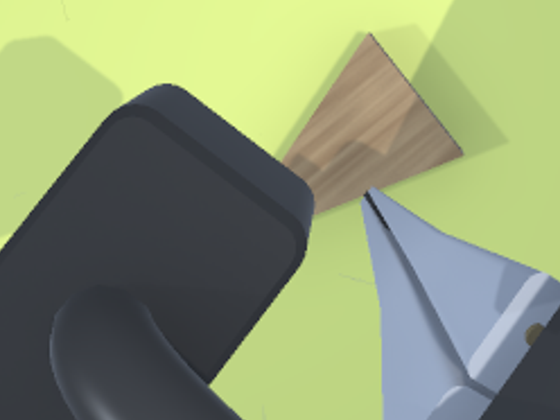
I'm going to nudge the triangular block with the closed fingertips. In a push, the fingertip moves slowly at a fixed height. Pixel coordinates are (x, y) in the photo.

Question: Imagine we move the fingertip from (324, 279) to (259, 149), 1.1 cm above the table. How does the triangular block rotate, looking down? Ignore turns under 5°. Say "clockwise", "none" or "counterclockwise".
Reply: clockwise
